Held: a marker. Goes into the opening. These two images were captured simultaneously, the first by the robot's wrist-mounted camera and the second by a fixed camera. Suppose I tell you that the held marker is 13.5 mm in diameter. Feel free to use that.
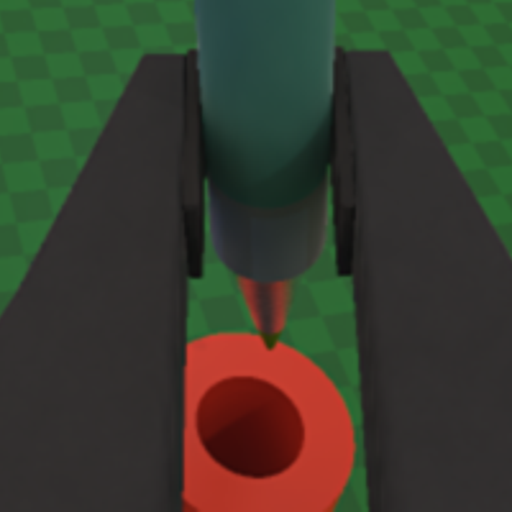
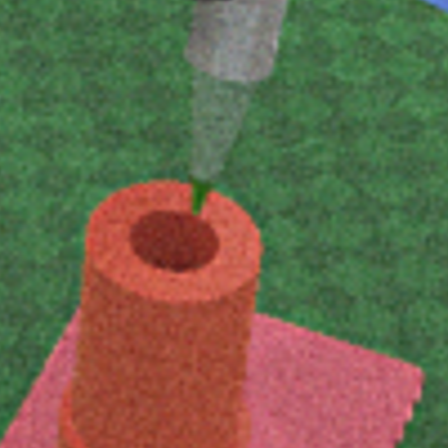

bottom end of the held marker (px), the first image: (270, 345)
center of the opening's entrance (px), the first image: (250, 425)
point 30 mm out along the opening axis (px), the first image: (305, 281)
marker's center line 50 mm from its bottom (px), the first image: (266, 108)
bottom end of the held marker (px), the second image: (195, 212)
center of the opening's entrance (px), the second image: (173, 240)
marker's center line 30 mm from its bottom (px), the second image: (232, 44)
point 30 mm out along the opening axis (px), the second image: (188, 98)
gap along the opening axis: 10 mm
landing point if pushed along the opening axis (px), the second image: (190, 260)
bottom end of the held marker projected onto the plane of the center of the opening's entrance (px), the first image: (253, 391)

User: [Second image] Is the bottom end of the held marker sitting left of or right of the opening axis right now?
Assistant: right

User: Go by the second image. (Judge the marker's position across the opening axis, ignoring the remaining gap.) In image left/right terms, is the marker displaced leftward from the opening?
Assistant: No

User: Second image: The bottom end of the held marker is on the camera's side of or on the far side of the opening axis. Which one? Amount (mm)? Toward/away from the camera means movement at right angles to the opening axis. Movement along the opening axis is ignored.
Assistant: camera's side, 4 mm

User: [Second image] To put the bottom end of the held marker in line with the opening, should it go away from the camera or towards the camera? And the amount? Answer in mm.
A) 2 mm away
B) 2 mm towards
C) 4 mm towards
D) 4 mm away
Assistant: D

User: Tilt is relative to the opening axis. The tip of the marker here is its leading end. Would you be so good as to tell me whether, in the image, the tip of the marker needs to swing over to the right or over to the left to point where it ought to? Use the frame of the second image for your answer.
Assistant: It needs to swing 5° over to the right.

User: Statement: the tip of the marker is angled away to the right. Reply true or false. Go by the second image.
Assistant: false

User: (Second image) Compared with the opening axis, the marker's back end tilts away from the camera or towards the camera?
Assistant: away
